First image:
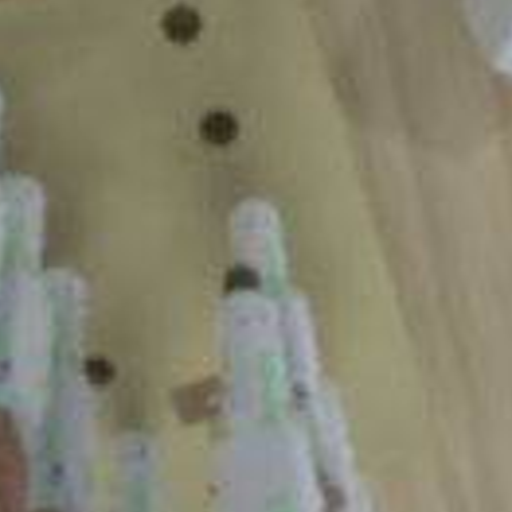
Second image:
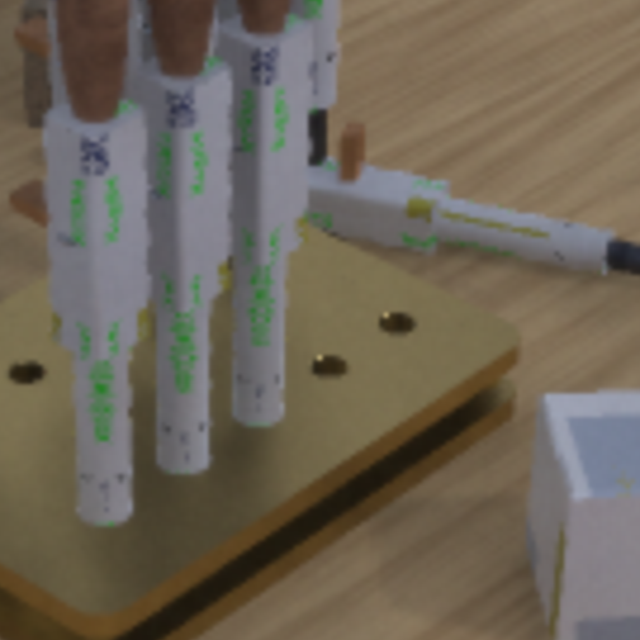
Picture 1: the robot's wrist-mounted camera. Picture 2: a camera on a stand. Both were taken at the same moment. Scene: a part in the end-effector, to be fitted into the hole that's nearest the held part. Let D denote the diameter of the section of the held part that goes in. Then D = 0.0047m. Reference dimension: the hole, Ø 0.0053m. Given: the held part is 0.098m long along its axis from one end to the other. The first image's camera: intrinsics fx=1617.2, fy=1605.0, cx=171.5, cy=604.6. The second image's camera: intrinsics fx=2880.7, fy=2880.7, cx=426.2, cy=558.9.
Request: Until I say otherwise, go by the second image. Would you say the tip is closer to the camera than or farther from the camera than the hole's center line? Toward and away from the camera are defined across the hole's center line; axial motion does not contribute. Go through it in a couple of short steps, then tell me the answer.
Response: The second image: tip at (308, 158), hole at (328, 366)
The first image: tip at (241, 280), hole at (219, 128)
Let g be the gap along the axis, d the offset away from the second image's camera, and s the offset to the right in the second image
s ≈ -3.6 mm
In the second image it looks 26.9 mm out along the axis: 0.82 g + 0.57 d = 26.9
In the first image it looks 17.8 mm out along the axis: 0.38 g - 0.57 d - 0.73 s = 17.8
Solving: g = 35.1 mm, d = -3.2 mm
So: closer
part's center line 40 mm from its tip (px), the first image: (264, 467)
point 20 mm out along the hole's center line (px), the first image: (227, 191)
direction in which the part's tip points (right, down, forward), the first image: [-0.03, -0.63, 0.78]
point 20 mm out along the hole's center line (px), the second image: (333, 243)
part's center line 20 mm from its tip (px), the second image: (311, 20)
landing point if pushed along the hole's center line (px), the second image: (302, 379)
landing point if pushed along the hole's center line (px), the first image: (225, 162)

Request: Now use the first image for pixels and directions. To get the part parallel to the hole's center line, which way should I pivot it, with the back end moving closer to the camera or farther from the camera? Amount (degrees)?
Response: 0°
